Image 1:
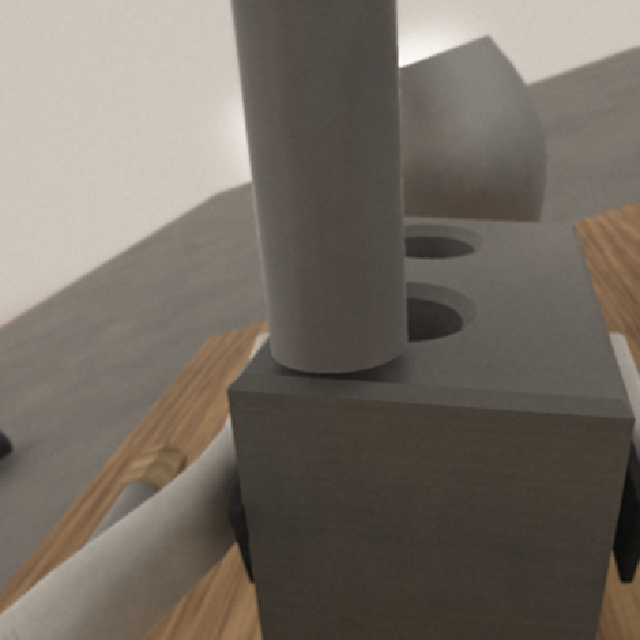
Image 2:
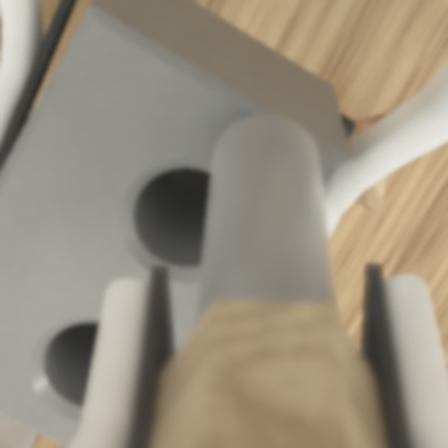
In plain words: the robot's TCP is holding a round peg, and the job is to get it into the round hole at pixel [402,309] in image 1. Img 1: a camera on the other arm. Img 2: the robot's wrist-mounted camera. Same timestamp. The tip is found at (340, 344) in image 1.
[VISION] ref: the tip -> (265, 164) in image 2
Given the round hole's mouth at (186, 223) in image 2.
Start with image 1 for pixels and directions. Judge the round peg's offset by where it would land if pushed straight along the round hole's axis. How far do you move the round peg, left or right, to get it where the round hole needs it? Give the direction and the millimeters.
6.3 mm right
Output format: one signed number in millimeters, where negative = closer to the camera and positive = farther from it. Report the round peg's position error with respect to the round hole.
-10.8
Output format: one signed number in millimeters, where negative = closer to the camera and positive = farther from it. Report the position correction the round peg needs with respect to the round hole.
10.8
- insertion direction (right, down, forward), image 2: [0.02, -0.41, 0.91]
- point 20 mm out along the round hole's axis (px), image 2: (173, 299)
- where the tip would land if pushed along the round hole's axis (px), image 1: (341, 357)
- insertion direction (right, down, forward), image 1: [-0.02, 0.90, 0.43]
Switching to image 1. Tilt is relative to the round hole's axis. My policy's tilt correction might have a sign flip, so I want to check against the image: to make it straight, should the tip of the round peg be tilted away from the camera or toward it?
The tip should be tilted away from the camera.
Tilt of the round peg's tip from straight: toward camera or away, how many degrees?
Toward, 3.9°
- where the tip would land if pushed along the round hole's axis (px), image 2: (265, 159)
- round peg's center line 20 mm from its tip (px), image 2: (266, 246)
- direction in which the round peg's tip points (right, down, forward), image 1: [0.01, 0.93, 0.37]
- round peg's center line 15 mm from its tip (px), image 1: (328, 178)
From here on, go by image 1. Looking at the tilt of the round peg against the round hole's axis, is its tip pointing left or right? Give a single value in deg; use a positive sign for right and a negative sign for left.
+1.3
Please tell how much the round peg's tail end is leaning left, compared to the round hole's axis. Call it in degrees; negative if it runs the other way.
+1.3
